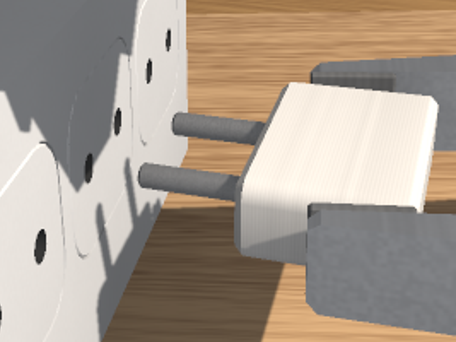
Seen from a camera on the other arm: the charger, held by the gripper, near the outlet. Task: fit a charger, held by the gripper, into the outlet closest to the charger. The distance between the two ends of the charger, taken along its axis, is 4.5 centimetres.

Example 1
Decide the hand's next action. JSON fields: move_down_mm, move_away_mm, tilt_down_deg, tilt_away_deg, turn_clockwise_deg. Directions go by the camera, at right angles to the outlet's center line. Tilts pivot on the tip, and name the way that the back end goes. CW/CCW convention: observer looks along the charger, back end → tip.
{"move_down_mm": 0.1, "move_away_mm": -0.1, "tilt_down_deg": -3, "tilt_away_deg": 4, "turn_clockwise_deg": 3}
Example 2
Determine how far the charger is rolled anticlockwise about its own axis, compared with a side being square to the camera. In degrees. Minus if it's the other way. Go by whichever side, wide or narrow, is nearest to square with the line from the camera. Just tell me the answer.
+31
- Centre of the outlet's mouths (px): (104, 144)
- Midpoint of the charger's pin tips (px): (158, 147)
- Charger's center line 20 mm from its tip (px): (270, 162)
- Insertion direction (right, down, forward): [-0.95, -0.07, 0.29]
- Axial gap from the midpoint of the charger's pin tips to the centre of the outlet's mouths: 10.0 mm
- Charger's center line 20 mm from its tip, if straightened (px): (272, 156)
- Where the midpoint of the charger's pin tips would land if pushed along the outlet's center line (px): (104, 143)
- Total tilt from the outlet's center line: 5 degrees
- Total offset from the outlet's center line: 0.1 mm
